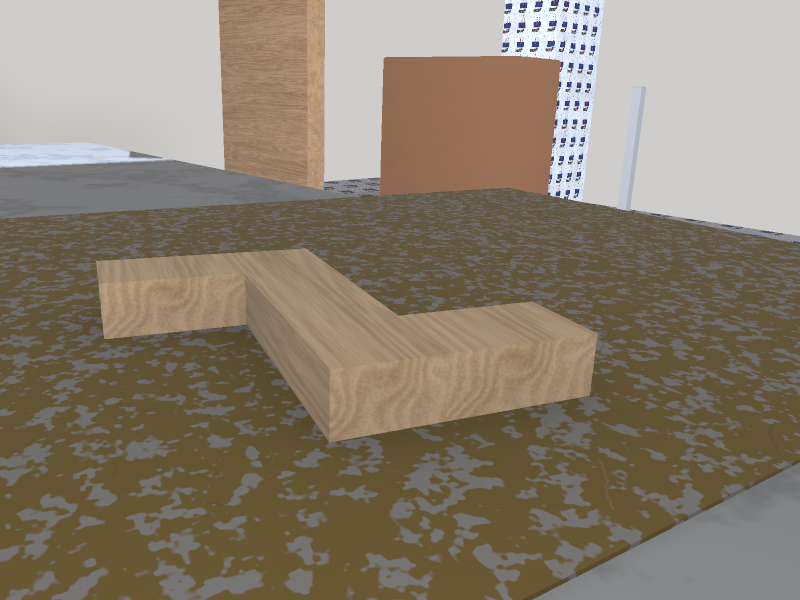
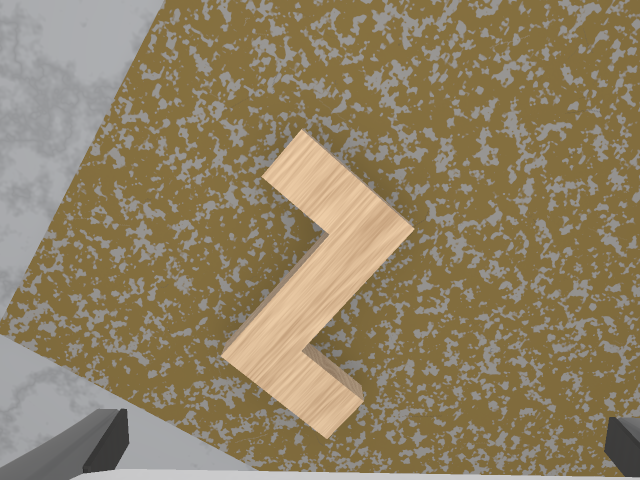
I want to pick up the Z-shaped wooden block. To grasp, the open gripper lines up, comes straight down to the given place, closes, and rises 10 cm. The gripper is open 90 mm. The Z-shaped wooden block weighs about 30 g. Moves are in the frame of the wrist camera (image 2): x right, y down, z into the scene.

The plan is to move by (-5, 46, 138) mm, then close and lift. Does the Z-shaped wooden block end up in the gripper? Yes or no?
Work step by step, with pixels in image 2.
Open fingertips: (224, 428) and (433, 432)
Their height above the table: 8 mm
Way in: clear.
The fingers overlap it by 6 mm from their tips.
They only catch its edge, so the first finger pushes it aside.
Answer: No

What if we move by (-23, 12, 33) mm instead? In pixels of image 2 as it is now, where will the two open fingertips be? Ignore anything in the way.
(78, 430) and (443, 436)

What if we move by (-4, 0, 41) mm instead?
(167, 374) and (512, 380)

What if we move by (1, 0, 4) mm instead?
(142, 419) and (602, 426)

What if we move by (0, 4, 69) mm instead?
(203, 365) and (494, 370)
